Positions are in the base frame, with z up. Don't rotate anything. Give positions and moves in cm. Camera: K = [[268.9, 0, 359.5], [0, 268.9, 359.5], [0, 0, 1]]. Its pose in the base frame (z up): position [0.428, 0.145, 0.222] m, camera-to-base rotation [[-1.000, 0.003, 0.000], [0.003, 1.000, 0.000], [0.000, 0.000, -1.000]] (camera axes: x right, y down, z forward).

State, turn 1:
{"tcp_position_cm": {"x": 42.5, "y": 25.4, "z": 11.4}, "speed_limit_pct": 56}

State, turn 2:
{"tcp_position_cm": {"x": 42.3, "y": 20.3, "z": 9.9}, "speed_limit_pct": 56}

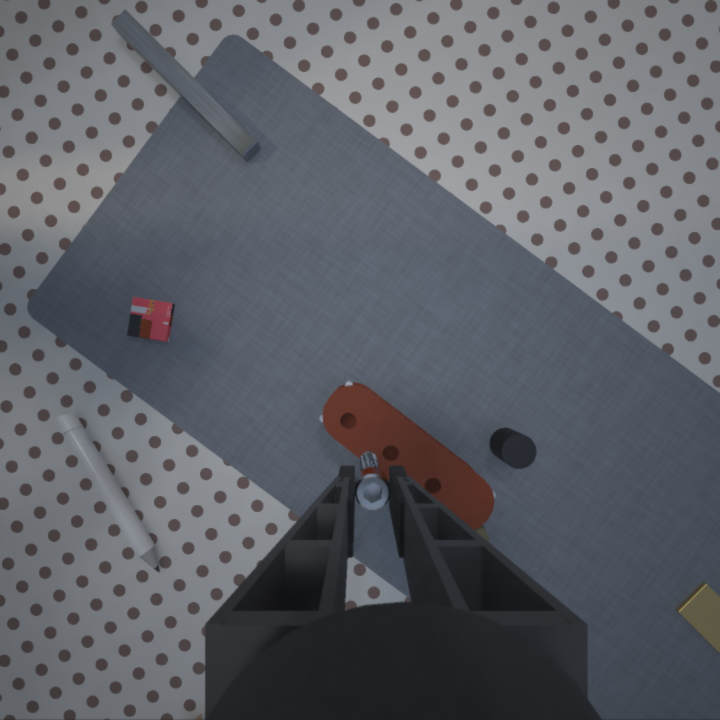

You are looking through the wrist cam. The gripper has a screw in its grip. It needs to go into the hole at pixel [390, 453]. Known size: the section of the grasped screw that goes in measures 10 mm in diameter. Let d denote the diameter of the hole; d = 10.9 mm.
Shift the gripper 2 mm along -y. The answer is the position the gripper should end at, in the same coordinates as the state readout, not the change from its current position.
{"x": 42.3, "y": 20.1, "z": 9.9}
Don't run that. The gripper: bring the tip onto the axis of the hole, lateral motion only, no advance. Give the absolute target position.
{"x": 40.8, "y": 20.6, "z": 9.9}
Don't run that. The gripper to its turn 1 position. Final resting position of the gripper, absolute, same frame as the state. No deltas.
{"x": 42.5, "y": 25.4, "z": 11.4}
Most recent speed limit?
56%
